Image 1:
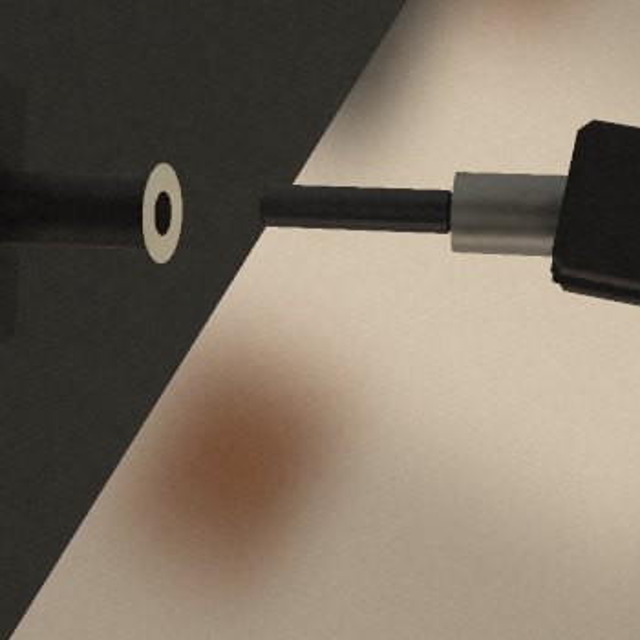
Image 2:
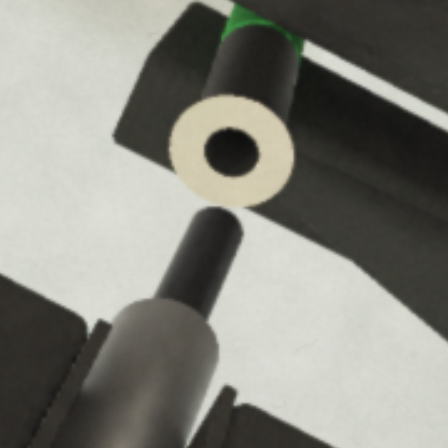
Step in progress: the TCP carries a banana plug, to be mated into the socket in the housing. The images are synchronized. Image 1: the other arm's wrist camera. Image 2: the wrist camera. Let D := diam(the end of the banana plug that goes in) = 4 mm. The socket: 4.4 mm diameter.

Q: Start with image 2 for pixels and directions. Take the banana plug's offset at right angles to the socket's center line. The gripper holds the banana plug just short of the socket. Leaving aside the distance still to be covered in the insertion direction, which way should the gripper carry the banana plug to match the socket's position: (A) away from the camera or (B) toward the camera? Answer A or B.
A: B

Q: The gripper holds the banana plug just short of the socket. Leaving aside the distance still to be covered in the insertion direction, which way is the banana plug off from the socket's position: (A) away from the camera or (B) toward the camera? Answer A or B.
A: A

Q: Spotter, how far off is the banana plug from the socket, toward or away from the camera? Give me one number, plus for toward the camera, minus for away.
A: -1.2 mm

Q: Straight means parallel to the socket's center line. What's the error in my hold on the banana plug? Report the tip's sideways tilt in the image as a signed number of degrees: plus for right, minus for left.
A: 4°

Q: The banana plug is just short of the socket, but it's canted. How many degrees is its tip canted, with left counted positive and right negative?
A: -4°
